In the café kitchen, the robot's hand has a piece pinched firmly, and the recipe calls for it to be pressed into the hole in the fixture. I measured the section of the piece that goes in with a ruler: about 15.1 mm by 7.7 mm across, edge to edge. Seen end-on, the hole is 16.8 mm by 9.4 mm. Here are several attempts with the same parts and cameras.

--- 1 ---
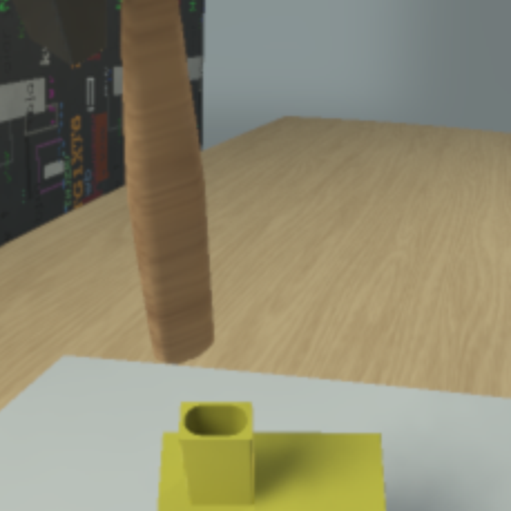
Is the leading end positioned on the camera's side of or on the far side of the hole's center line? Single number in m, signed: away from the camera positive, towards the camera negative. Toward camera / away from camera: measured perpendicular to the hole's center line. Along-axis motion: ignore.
0.0035

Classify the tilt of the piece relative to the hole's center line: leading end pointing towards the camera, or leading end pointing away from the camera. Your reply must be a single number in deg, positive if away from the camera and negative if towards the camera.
2

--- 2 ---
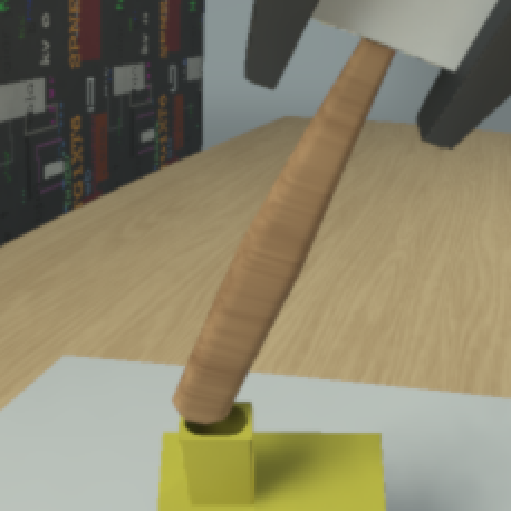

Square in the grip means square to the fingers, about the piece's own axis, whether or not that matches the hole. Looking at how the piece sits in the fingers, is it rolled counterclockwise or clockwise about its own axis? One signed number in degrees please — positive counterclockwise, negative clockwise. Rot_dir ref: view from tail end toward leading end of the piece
0

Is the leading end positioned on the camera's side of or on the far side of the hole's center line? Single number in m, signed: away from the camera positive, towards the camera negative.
0.0012

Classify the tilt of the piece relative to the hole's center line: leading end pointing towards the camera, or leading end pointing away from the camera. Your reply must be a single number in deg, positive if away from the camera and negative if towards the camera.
-6

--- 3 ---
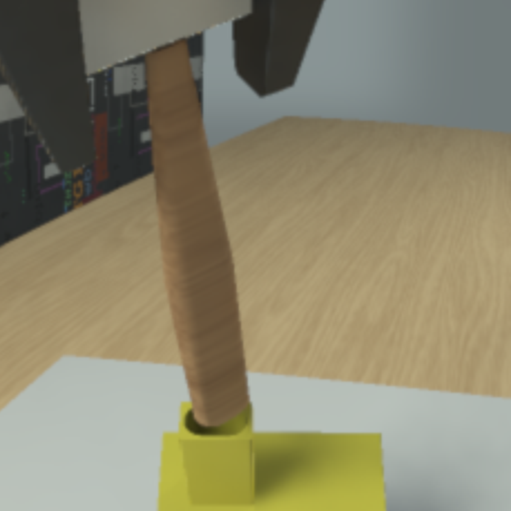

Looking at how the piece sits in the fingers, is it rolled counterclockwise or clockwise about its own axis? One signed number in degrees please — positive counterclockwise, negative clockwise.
0

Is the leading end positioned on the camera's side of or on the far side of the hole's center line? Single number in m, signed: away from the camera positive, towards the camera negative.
-0.0017

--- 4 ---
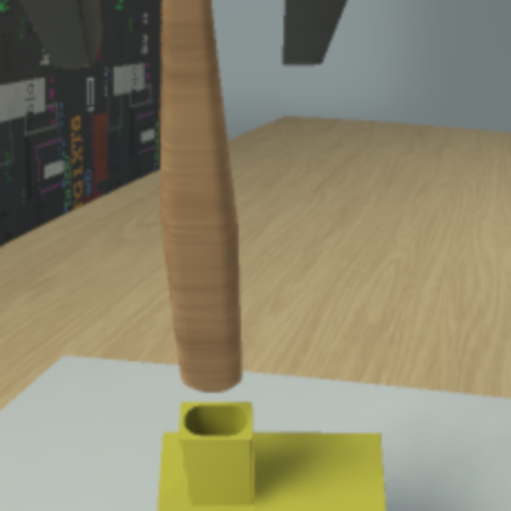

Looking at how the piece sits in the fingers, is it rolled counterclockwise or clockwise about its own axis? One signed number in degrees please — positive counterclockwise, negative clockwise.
0

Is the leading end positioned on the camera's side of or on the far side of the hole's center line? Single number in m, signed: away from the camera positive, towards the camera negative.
0.0000

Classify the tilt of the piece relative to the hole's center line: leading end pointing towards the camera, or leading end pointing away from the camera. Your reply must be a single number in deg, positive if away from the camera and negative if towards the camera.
0
